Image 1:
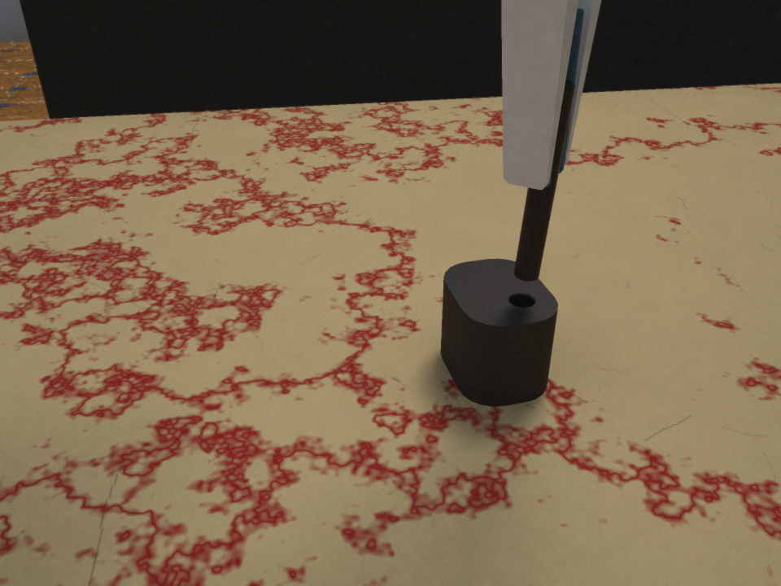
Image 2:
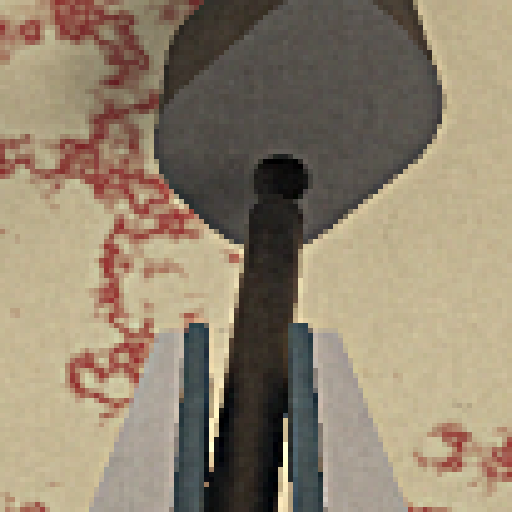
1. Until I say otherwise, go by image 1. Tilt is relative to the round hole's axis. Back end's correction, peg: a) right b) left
b
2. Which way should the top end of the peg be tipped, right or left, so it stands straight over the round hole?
It should be tipped left.
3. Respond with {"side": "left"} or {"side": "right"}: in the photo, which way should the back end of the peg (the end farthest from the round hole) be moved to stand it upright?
{"side": "left"}
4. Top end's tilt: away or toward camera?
toward
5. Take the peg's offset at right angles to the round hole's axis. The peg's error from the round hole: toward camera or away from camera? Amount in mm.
Toward camera, 0.9 mm.
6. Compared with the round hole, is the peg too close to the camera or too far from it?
Too close
